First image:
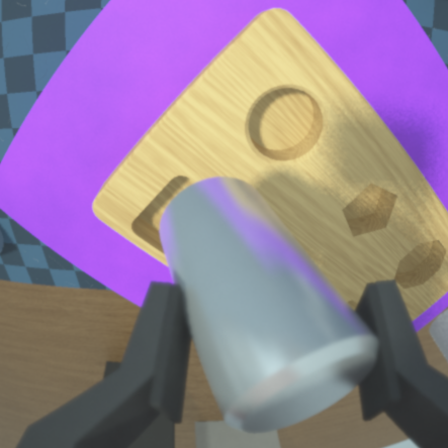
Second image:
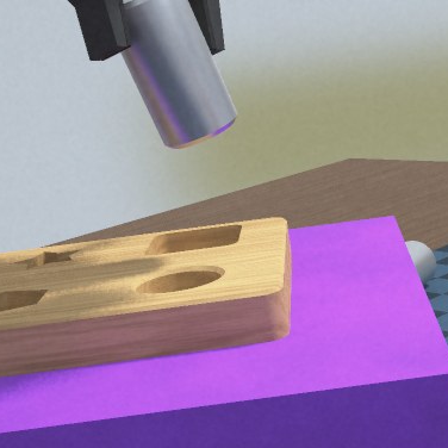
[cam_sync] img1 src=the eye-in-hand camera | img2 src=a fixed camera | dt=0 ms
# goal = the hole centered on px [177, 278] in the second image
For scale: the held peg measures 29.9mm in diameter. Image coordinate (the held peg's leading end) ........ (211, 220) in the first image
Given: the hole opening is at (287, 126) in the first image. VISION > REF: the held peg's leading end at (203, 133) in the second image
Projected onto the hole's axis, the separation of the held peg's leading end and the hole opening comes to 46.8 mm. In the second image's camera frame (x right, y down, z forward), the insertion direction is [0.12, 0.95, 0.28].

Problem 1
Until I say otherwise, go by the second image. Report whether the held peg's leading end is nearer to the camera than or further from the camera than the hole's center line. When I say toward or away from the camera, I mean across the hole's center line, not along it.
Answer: further
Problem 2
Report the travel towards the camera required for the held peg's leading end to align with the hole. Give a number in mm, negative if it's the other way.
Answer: 28.4
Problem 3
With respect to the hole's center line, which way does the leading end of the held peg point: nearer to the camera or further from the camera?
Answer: further
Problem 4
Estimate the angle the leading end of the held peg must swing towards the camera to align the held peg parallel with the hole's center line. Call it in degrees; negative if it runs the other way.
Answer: 5
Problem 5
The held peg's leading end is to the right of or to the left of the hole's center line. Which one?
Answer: right
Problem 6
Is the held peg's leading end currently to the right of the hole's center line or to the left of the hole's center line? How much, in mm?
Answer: 17.9 mm right
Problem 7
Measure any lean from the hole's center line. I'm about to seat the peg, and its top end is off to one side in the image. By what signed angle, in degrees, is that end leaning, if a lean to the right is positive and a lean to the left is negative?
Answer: -15°
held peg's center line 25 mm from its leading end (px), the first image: (245, 285)
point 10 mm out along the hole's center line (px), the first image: (293, 134)
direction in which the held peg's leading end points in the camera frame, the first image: [-0.39, -0.43, 0.82]
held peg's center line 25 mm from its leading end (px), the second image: (174, 71)
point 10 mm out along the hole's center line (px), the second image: (173, 252)
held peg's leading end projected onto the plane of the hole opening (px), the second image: (222, 253)
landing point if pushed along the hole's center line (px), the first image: (209, 157)
